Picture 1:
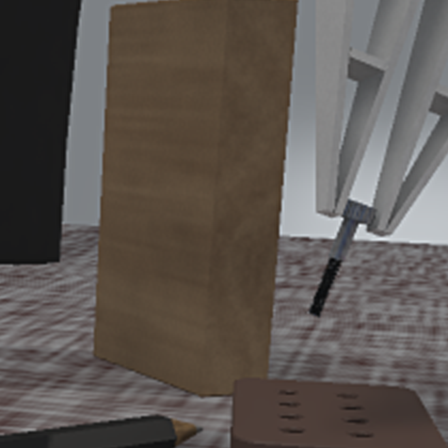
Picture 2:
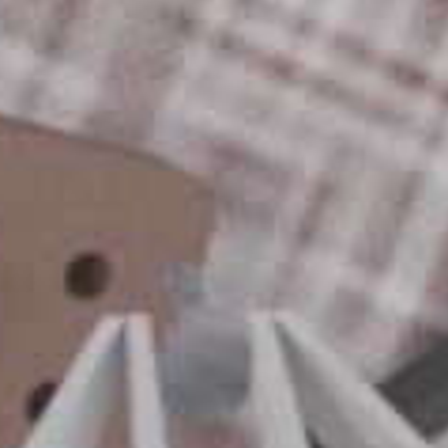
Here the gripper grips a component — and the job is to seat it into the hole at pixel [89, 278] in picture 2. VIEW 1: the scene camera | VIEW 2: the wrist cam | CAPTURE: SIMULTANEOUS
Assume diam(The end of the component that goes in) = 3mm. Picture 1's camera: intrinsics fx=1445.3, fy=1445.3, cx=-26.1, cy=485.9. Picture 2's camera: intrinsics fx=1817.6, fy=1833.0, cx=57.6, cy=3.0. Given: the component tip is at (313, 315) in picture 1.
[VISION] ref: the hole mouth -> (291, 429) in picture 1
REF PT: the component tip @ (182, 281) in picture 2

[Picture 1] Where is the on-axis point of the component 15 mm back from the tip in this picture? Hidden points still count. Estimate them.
(345, 235)
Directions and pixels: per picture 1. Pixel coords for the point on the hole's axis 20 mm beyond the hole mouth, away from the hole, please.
(301, 324)
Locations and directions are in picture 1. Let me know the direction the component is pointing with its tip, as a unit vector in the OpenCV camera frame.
[-0.33, 0.92, 0.19]
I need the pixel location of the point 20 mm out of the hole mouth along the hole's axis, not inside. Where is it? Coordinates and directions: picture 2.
(169, 345)
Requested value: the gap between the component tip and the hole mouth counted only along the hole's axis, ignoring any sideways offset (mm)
22
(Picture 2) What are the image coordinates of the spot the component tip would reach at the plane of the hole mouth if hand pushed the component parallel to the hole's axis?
(89, 213)
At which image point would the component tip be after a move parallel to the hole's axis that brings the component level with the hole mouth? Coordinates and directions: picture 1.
(302, 437)
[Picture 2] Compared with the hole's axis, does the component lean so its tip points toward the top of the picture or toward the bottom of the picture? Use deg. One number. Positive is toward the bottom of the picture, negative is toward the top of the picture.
-1
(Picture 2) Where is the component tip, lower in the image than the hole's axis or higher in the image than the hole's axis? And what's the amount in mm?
6 mm higher
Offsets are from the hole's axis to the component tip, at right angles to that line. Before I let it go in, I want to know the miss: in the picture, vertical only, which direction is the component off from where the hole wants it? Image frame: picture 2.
Up
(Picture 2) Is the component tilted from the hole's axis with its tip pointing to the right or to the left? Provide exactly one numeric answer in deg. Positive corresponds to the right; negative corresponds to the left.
18
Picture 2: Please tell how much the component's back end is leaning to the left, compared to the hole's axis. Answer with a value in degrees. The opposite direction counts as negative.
18
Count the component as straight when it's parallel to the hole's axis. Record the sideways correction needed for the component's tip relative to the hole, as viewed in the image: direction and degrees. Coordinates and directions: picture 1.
Right, 17°
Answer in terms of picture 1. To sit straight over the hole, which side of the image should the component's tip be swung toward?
Right
